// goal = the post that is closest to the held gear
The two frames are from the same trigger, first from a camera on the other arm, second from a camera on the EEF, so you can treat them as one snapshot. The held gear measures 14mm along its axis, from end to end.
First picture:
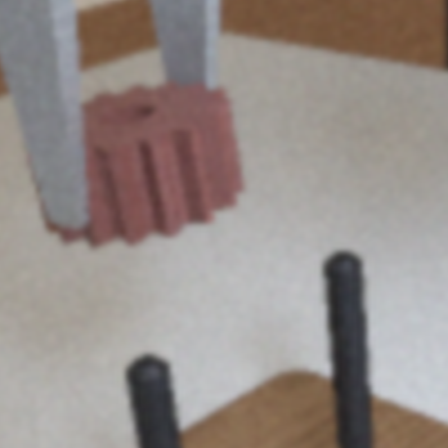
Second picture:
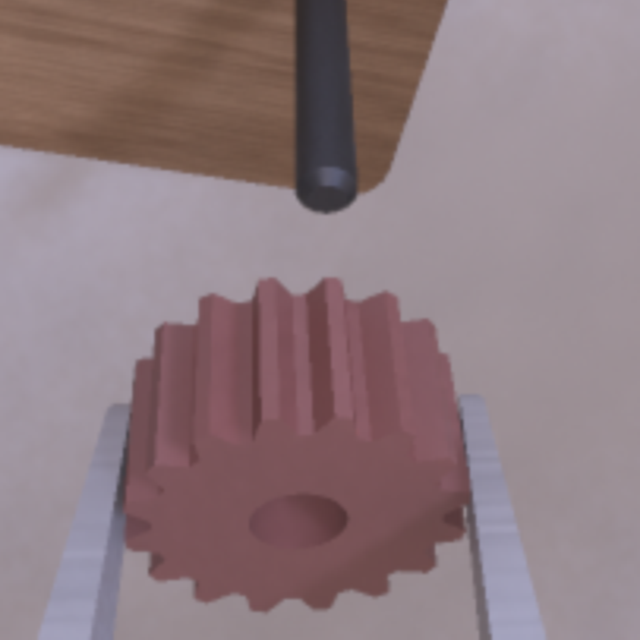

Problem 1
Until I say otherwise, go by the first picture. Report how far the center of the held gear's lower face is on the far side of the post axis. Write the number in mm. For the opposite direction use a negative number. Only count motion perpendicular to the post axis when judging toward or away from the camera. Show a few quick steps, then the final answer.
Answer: The first picture: leading end at (144, 204), post at (145, 361)
The second picture: leading end at (292, 380), post at (327, 199)
Let g be the gap along the axis, d the offset away from the first picture's camera, and s the offset to the right in the first picture
s ≈ 3.7 mm
In the first picture it looks 23.3 mm out along the axis: 0.88 g + 0.47 d - 0.01 s = 23.3
In the second picture it looks -3.9 mm across the axis (right is positive): -0.78 d - 0.63 s = -3.9
Solving: g = 25.4 mm, d = 2.0 mm
=> 2.0
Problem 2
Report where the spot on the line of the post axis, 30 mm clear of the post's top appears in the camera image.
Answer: (116, 183)
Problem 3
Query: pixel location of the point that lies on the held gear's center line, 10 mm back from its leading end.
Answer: (131, 141)
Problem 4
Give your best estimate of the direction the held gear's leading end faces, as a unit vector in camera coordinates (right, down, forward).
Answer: [0.17, 0.86, 0.48]
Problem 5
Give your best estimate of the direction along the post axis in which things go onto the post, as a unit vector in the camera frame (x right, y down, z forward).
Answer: [0.12, 0.87, 0.48]
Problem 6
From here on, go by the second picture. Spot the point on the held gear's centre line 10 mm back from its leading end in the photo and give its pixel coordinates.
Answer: (296, 479)
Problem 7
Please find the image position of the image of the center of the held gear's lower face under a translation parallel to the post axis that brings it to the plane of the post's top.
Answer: (292, 191)
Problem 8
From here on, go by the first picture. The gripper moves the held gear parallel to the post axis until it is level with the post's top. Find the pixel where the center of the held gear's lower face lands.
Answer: (167, 351)
